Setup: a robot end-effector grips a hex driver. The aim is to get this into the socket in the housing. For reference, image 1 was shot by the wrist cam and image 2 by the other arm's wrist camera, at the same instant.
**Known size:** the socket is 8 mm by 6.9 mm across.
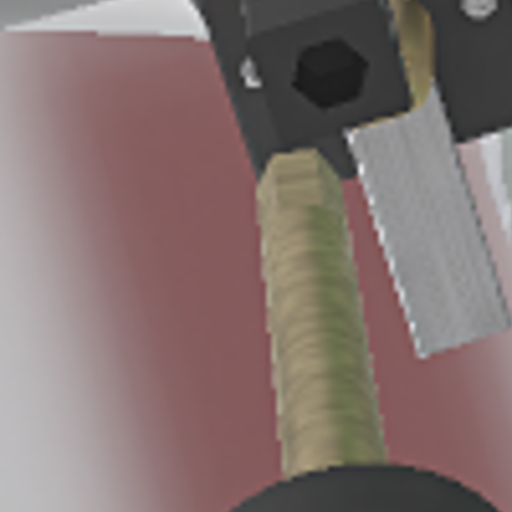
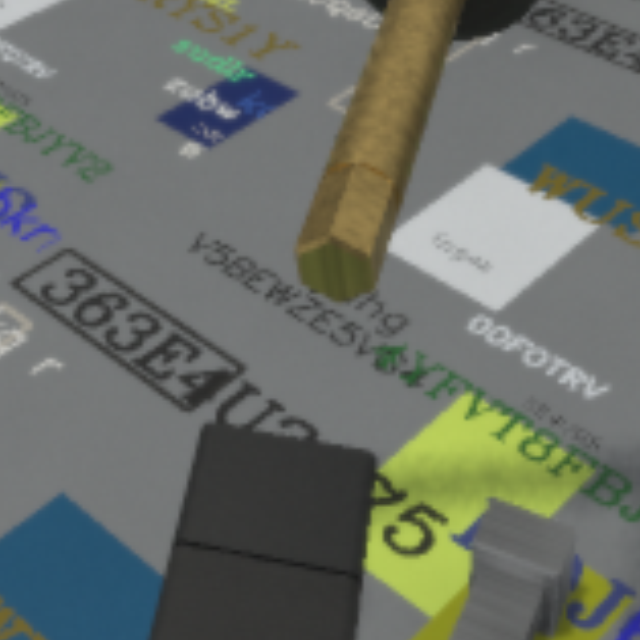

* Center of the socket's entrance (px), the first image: (330, 74)
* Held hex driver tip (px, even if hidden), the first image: (297, 180)
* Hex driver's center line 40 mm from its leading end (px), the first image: (336, 475)
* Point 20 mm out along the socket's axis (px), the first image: (341, 159)
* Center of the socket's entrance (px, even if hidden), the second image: (284, 501)
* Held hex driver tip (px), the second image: (333, 273)
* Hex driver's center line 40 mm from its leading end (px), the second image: (422, 14)
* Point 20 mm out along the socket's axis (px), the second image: (319, 306)
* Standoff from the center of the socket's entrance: 19.6 mm
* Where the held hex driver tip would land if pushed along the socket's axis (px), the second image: (299, 462)
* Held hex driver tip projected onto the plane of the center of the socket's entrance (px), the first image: (291, 95)
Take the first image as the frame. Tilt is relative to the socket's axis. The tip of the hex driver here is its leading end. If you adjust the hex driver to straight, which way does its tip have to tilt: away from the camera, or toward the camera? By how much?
Away from the camera, 6 degrees
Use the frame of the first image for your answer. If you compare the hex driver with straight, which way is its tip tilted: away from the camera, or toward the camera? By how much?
Toward the camera, 6 degrees
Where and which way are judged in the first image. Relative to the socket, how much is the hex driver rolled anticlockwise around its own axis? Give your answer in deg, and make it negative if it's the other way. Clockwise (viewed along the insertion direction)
-11
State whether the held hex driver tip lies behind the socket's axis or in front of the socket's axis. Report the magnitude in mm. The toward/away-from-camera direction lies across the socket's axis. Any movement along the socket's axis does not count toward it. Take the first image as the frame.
Behind, 1.8 mm
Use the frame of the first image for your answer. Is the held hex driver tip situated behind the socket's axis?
Yes
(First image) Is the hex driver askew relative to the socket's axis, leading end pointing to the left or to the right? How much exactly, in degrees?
Left, 1°
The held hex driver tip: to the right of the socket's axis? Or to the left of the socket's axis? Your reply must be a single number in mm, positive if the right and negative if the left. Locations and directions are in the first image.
-4.1
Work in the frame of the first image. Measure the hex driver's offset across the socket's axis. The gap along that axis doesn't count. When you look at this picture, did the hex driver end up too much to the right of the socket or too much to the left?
left
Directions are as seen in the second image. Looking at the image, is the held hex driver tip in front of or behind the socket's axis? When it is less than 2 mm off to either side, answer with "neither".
In front
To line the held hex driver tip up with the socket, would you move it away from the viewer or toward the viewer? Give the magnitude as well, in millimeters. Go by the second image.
Away, 4.4 mm
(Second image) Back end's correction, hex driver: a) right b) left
b
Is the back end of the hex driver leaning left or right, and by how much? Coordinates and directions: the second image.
Right, 6°
